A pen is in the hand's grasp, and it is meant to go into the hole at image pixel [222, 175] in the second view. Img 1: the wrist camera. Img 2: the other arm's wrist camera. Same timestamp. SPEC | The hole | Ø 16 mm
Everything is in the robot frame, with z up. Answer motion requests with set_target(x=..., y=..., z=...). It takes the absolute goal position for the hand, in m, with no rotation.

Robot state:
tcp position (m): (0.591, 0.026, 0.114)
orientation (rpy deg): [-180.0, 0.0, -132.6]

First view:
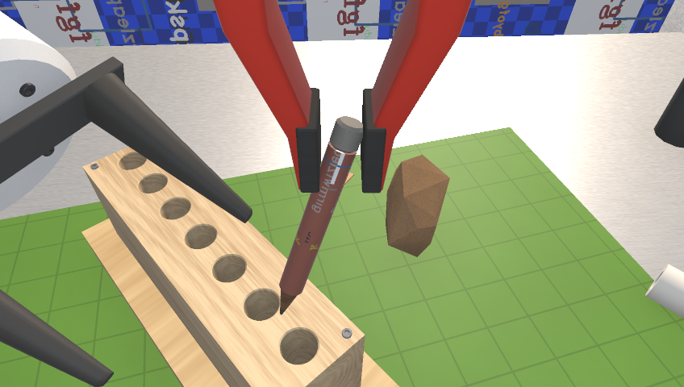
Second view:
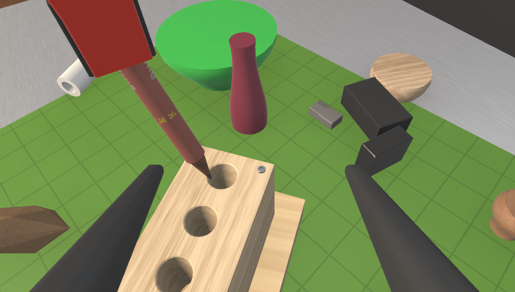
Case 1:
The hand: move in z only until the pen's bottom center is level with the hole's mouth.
set_target(x=0.591, y=0.026, z=0.101)
